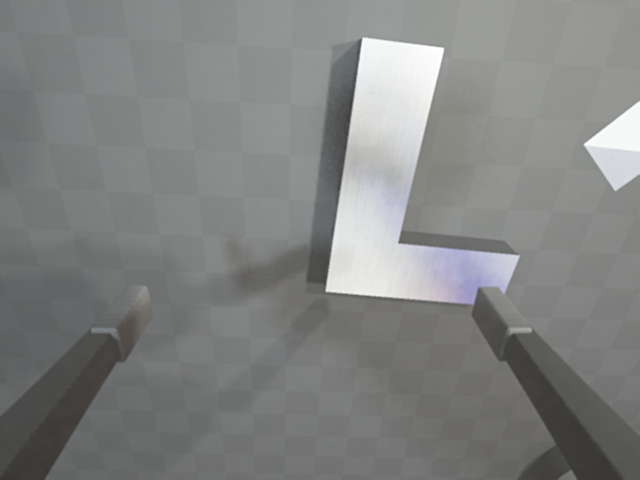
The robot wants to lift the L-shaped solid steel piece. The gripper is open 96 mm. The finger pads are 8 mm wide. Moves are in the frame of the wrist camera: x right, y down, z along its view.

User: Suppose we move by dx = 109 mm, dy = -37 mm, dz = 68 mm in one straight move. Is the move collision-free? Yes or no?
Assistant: No

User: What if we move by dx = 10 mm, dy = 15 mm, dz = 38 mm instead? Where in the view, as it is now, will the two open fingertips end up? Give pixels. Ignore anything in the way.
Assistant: [220, 323] and [460, 323]

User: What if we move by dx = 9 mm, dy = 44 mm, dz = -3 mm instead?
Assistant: [177, 456] and [509, 454]

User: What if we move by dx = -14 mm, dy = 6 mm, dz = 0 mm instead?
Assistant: [103, 320] and [427, 320]

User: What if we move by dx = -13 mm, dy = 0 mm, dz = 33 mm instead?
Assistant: [157, 285] and [405, 286]
